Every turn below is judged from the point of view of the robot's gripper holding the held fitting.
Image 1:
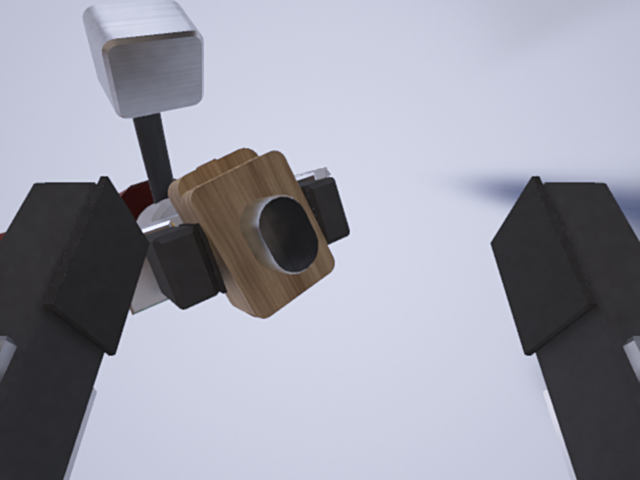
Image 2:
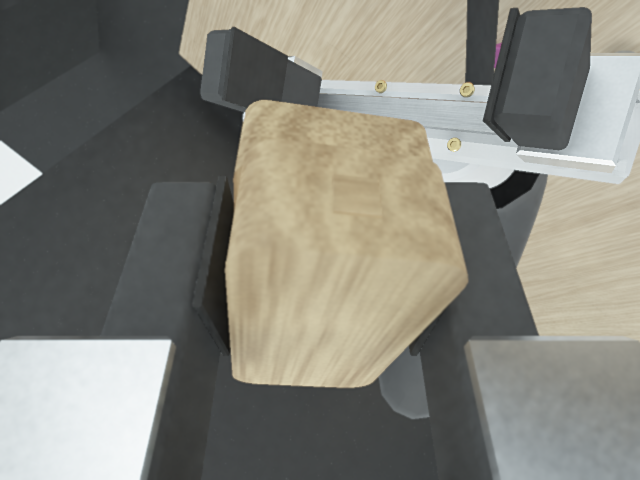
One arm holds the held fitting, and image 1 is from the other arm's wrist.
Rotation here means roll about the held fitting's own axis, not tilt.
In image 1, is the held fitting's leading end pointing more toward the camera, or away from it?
Toward
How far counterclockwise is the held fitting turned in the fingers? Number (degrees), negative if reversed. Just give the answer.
-9
